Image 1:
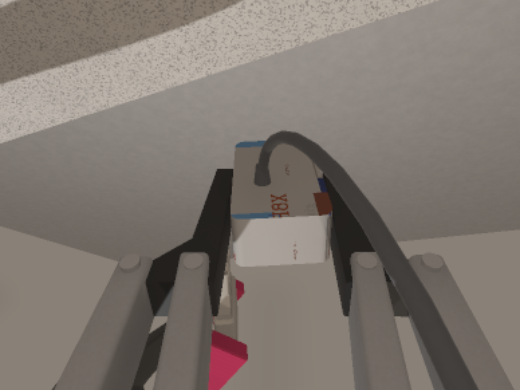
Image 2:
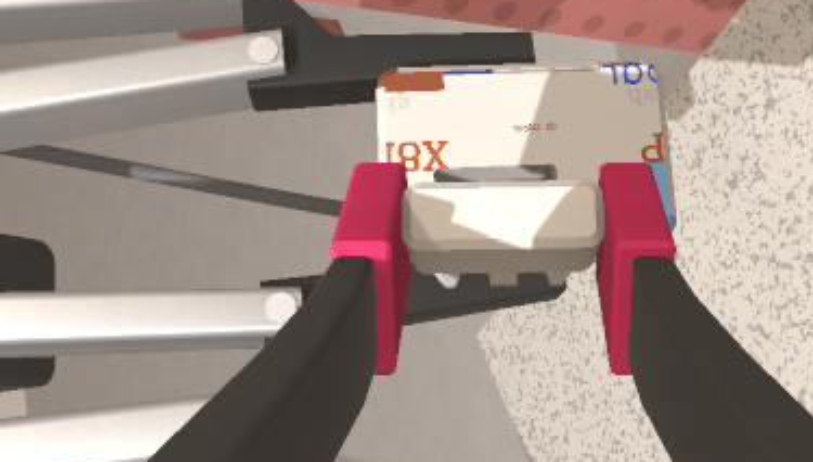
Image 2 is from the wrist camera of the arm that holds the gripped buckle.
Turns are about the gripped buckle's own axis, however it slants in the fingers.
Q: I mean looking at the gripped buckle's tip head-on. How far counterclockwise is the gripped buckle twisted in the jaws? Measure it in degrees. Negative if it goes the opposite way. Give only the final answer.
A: -1
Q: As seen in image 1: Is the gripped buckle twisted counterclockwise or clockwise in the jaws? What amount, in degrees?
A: 1° clockwise
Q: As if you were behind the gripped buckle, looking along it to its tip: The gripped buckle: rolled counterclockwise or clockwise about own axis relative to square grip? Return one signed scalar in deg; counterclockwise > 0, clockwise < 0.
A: +1
